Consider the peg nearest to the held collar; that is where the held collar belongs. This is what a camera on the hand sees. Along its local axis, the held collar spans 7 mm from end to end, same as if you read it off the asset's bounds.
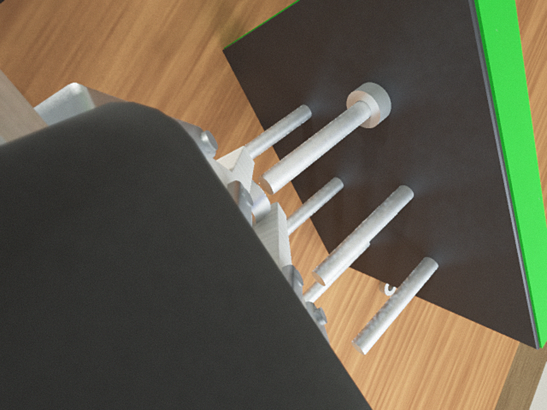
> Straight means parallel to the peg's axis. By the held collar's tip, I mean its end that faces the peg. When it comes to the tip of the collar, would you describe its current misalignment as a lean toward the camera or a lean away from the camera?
Away
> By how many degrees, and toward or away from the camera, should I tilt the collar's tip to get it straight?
4 degrees, toward the camera.
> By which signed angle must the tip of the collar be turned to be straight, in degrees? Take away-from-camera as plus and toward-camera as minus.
-4°
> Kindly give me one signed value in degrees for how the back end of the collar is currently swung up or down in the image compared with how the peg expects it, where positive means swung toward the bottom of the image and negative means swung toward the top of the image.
+3°
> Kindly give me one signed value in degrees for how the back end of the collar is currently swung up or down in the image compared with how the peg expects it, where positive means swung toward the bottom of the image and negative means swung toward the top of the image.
+3°
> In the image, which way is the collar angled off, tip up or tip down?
Tip up
